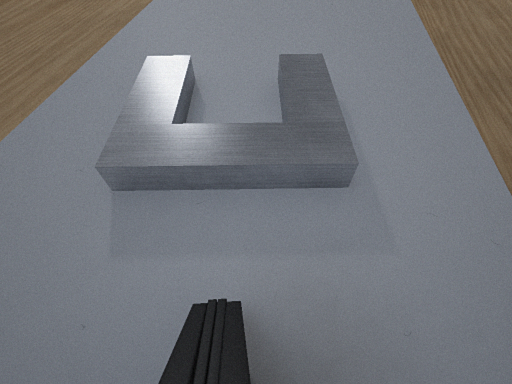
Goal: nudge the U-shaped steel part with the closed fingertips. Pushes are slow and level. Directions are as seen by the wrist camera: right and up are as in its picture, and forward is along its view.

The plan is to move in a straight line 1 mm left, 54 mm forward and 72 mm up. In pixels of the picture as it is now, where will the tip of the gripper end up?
(233, 117)

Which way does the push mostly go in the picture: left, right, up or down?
up

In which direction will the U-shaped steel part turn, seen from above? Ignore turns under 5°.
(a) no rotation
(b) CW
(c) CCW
a

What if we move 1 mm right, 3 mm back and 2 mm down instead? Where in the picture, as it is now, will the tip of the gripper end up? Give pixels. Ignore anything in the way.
(220, 332)

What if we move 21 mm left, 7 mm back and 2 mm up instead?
(135, 324)
